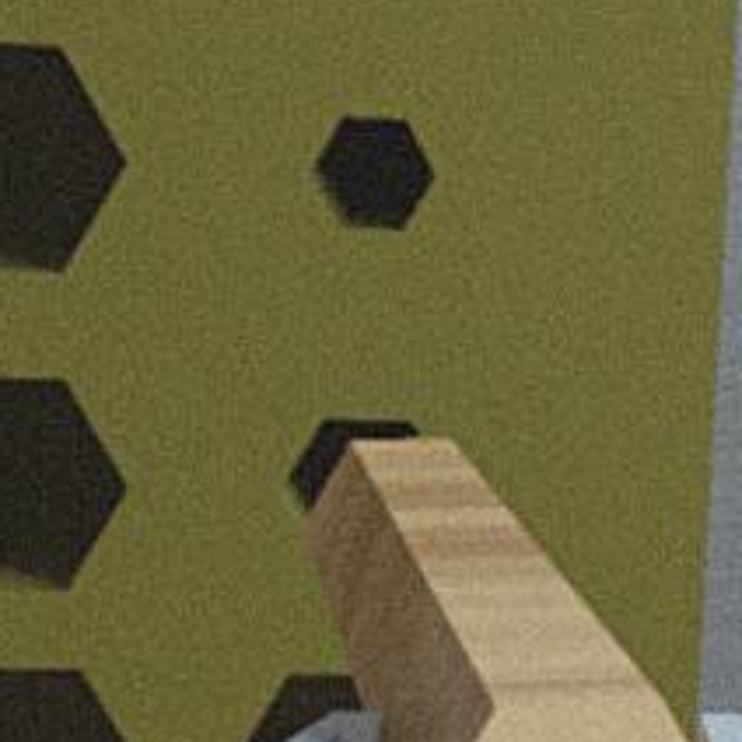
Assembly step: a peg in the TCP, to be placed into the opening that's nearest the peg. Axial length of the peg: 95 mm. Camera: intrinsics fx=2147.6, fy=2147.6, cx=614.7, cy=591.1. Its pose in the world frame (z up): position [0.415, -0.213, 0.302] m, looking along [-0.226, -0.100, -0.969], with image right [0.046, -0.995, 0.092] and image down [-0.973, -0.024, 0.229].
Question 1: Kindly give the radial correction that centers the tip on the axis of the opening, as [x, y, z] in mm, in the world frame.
[-5.5, 4.4, 0.0]
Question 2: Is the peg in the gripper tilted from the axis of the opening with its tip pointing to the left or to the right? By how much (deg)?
7° left
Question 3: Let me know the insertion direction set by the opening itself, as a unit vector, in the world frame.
[0.00, 0.00, -1.00]
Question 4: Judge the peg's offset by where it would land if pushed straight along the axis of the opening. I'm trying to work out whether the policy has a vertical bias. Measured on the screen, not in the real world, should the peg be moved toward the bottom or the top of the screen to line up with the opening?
Bottom
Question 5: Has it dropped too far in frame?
No
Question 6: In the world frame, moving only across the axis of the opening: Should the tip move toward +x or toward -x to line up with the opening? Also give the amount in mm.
5.5 mm -x
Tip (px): (401, 524)
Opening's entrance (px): (366, 494)
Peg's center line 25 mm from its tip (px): (432, 579)
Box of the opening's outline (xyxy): [283, 418, 449, 569]
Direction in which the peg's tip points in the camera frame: [-0.21, -0.23, 0.95]
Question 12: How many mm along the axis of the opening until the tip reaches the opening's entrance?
Can't tell exactly from nearly end-on: about 22 to 50 mm. A side view would settle it.
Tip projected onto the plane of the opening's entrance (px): (403, 451)
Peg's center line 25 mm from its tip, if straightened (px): (400, 578)
